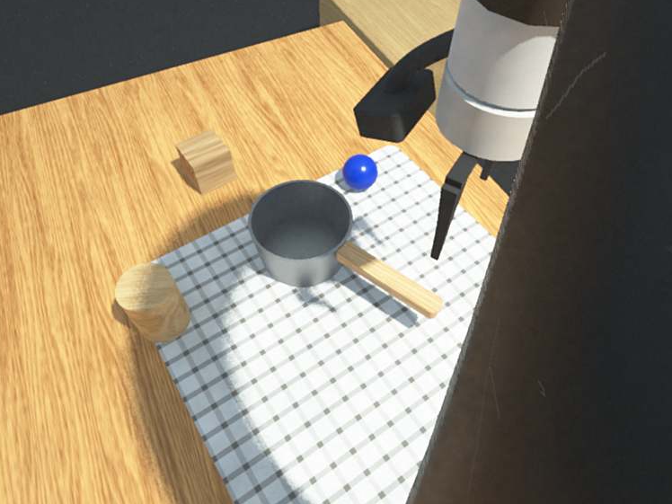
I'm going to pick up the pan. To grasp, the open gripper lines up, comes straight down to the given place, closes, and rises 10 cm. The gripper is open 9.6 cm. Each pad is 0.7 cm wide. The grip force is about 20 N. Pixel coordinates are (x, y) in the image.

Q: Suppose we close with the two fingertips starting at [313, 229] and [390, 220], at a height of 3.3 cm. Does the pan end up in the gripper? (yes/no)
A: yes
